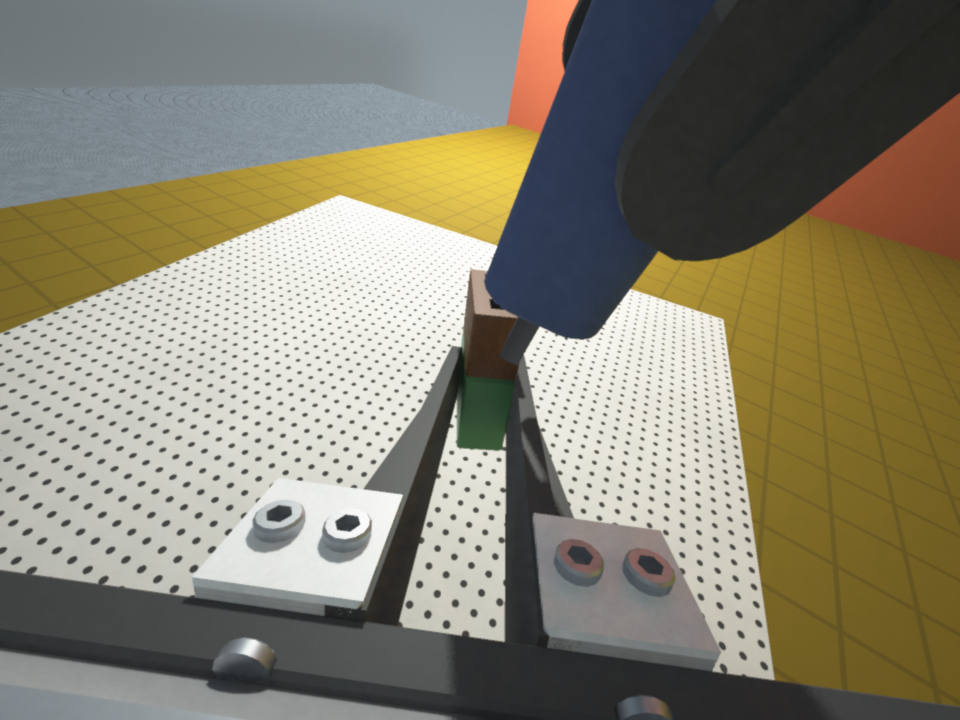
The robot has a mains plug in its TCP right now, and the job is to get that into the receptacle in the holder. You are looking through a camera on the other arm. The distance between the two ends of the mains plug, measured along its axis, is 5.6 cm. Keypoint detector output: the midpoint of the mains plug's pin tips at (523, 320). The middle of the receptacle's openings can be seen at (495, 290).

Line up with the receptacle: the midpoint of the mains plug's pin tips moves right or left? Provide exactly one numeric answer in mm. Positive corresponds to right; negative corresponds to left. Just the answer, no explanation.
-8
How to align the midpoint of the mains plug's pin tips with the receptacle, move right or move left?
left
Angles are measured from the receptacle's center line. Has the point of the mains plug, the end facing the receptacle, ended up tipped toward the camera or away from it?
Away from it
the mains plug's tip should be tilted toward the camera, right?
yes
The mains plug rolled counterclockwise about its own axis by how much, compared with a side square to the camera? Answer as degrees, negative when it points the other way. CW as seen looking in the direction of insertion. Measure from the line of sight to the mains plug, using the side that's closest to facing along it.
+4
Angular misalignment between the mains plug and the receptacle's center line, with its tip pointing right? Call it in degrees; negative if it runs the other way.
-12
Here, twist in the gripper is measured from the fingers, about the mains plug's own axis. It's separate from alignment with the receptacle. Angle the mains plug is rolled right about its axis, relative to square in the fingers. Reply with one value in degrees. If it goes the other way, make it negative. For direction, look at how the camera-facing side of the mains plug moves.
-17
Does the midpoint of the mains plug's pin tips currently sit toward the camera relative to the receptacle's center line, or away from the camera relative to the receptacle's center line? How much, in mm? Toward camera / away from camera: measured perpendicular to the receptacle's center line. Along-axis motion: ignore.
30 mm toward
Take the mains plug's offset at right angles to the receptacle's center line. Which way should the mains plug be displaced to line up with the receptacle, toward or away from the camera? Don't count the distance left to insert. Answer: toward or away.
away
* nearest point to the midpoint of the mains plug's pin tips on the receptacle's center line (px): (497, 275)
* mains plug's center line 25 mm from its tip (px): (576, 221)
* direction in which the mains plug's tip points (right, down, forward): [-0.29, 0.63, 0.72]
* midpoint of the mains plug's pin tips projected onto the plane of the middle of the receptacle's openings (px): (520, 339)
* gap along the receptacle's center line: 5 mm
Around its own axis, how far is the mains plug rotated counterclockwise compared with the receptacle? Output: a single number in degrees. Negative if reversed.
-17
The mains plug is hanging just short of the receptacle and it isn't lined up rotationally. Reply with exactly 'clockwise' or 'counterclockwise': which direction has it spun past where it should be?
clockwise
